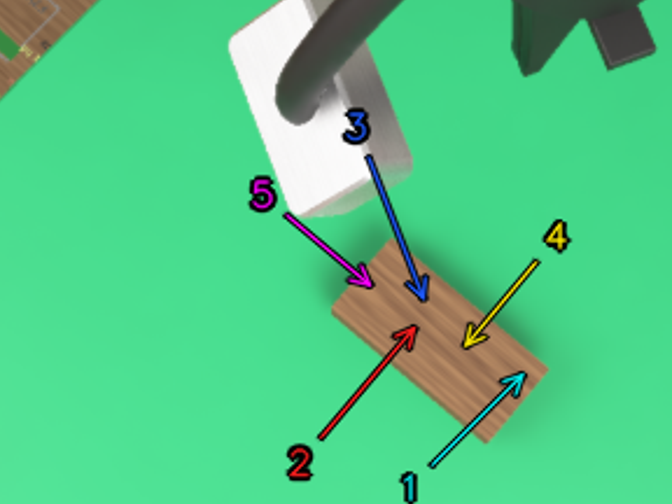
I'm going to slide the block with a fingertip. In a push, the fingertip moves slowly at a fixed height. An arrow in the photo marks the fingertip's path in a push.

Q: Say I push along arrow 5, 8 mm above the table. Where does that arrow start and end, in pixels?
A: From [286, 215] to [369, 284]

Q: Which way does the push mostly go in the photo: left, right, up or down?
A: right

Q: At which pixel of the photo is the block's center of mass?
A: [438, 341]

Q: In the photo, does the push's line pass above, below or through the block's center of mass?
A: Through it

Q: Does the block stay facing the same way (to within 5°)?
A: Yes.
